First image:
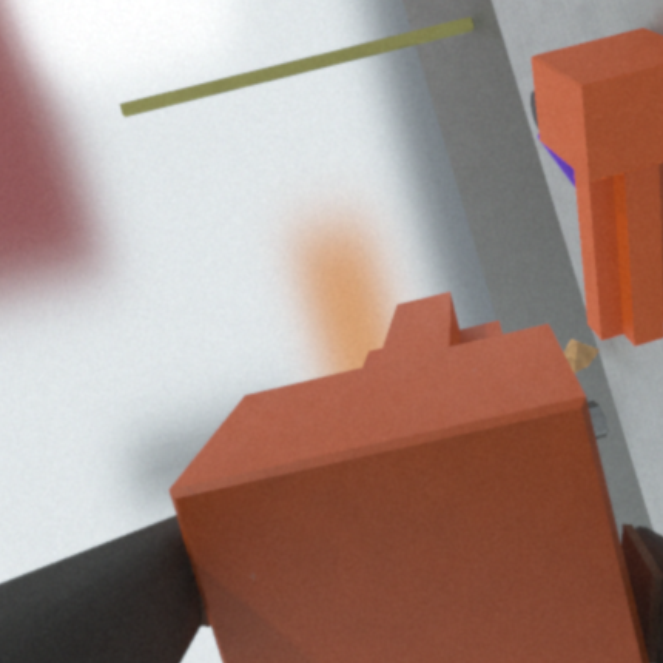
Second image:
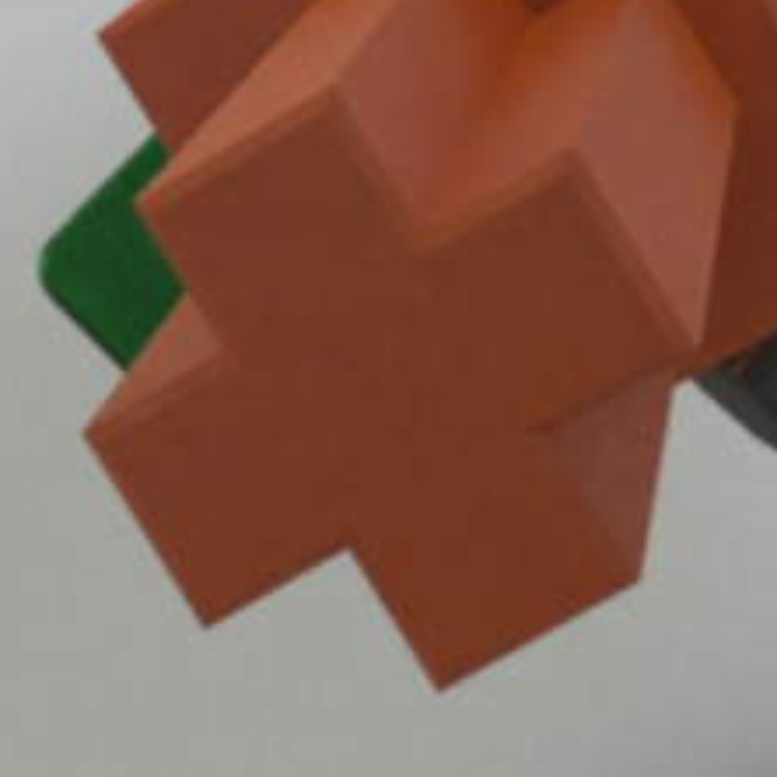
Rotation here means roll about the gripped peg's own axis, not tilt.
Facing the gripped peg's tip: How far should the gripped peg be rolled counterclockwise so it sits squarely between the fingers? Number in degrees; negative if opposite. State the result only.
17
